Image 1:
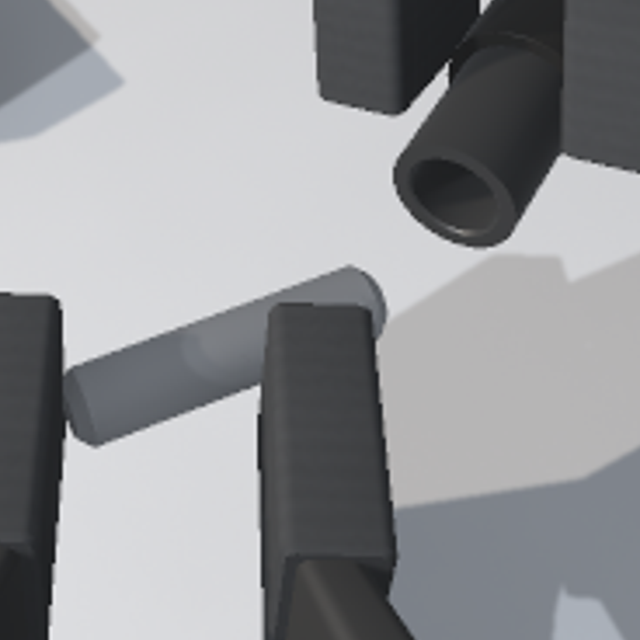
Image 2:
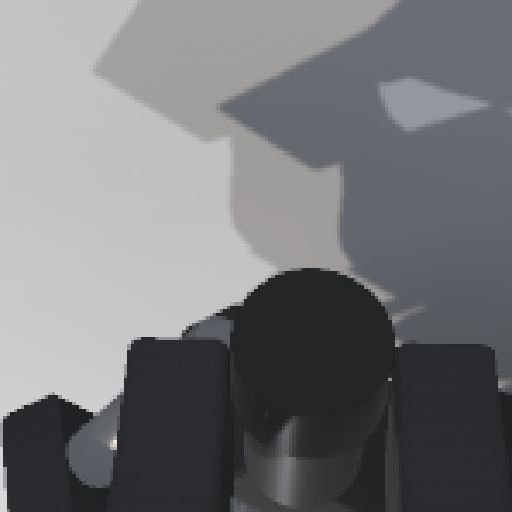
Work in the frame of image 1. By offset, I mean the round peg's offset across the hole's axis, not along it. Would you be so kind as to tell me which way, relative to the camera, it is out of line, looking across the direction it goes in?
Away from the camera

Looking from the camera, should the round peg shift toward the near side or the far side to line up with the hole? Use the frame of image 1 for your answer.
Near side

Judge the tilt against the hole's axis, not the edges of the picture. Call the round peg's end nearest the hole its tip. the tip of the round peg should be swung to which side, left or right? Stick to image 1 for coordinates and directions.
left

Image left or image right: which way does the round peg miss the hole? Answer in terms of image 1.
Image left

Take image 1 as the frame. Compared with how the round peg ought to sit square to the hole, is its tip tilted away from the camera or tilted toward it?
Toward it
